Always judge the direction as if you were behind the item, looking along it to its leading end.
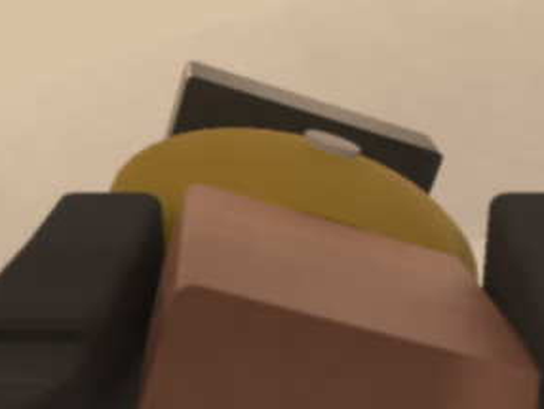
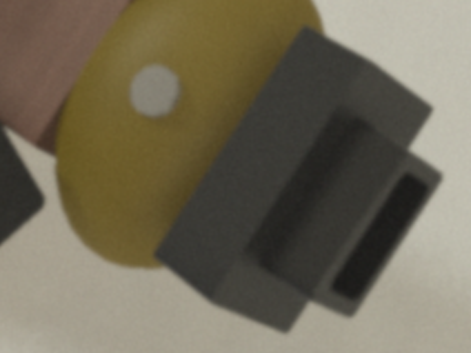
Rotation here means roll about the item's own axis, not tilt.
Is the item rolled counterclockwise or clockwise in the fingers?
clockwise

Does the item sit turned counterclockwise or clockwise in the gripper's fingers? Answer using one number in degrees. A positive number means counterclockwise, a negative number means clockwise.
-19
